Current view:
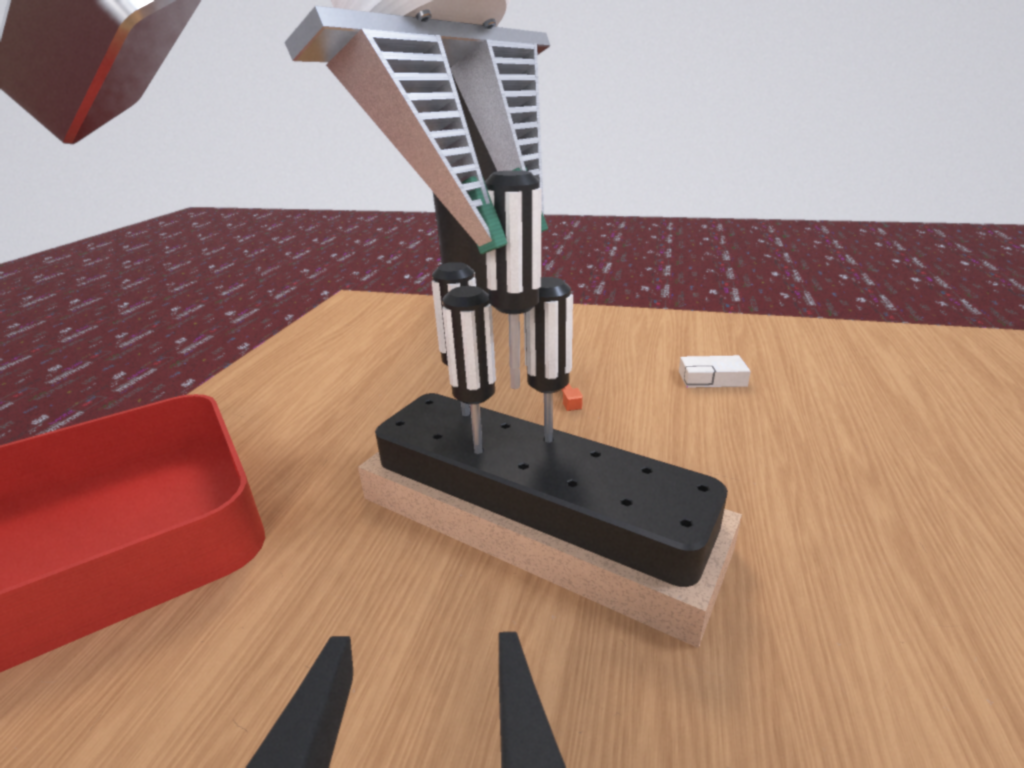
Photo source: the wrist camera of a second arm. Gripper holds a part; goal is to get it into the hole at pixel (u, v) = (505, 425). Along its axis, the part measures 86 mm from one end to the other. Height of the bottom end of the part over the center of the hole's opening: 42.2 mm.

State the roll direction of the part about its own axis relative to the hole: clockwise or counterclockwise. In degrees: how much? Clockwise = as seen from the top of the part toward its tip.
Can't tell exactly from this view: probably between 14 deg clockwise and 31 deg counterclockwise. A closer look or another angle would help.
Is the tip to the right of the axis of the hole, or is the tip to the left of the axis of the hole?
right
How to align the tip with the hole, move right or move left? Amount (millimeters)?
left, 5.3 mm
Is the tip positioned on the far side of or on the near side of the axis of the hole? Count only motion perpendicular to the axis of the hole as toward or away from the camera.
near side
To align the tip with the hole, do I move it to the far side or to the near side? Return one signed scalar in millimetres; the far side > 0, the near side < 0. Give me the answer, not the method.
34.4
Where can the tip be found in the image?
(515, 387)
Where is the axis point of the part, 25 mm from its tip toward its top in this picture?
(514, 332)
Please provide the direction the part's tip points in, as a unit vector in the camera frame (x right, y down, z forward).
[0.02, 0.89, 0.46]
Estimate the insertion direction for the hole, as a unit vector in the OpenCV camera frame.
[0.04, 0.87, 0.49]
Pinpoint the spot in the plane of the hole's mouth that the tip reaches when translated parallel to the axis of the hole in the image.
(518, 466)
